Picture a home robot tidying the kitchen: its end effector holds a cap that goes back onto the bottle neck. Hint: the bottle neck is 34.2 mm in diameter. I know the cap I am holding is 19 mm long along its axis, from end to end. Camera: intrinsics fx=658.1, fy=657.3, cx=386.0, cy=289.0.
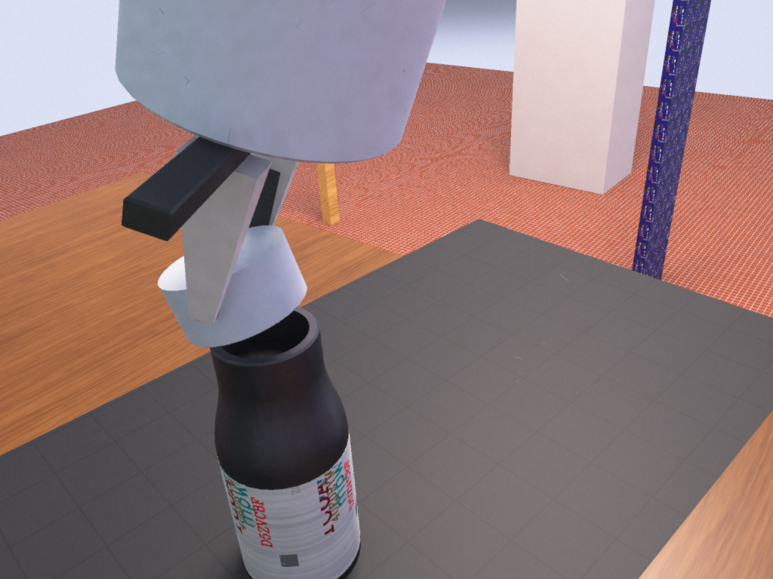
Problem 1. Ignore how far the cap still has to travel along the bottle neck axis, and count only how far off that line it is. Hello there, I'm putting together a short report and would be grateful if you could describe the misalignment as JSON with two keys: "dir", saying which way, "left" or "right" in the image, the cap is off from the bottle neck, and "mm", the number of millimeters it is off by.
{"dir": "left", "mm": 3.8}
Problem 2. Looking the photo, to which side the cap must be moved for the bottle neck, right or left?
Right
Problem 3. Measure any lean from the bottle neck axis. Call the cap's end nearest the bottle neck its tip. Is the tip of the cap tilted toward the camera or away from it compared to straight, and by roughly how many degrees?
Toward the camera, 8°
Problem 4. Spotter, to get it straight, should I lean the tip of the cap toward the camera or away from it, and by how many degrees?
Away from the camera, 8°
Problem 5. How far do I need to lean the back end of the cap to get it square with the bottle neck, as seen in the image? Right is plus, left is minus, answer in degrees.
14°
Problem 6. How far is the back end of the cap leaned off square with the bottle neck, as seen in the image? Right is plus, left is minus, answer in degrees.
-14°
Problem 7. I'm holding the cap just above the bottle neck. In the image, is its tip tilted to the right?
Yes
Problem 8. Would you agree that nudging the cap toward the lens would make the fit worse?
Yes
